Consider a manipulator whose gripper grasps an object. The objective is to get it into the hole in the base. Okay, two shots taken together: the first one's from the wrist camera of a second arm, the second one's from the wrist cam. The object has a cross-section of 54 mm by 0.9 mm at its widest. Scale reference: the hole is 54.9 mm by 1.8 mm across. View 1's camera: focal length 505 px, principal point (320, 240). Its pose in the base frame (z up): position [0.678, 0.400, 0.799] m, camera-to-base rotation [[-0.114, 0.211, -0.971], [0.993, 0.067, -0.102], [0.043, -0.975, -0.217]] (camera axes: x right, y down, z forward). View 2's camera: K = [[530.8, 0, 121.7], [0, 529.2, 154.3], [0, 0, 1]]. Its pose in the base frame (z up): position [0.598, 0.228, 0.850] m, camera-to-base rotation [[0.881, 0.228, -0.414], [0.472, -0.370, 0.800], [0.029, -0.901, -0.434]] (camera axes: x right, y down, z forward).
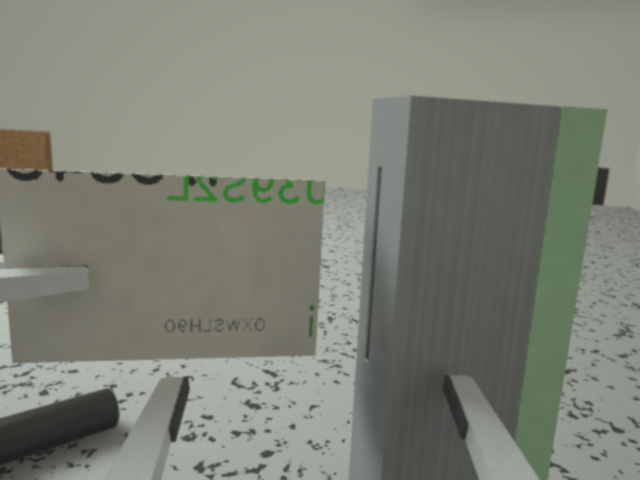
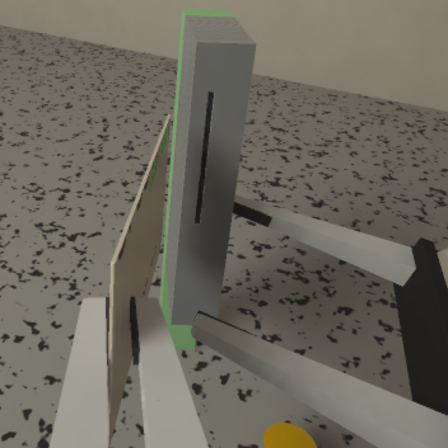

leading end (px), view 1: (320, 271)
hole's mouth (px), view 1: (372, 267)
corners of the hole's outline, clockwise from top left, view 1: (378, 169), (381, 169), (368, 359), (365, 357)
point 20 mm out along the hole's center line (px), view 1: (304, 272)
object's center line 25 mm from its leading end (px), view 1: (235, 270)
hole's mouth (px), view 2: (204, 162)
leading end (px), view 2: (164, 183)
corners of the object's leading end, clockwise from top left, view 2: (167, 117), (170, 118), (161, 242), (159, 242)
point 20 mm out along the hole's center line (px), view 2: (210, 188)
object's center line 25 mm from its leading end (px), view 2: (153, 219)
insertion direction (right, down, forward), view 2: [0.02, -0.43, 0.90]
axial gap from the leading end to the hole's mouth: 9.7 mm
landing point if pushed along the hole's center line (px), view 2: (163, 171)
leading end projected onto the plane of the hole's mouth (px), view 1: (350, 269)

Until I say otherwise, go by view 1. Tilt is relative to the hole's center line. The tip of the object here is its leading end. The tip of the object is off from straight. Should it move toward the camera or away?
away

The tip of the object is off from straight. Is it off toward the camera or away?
toward

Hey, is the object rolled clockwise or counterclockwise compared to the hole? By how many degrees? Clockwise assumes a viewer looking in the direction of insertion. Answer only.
0.0°

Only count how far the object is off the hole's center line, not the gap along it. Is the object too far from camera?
Yes

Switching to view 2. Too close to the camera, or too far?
Too far.

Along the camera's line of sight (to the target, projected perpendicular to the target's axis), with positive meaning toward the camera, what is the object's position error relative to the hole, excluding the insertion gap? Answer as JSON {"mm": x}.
{"mm": -1.0}
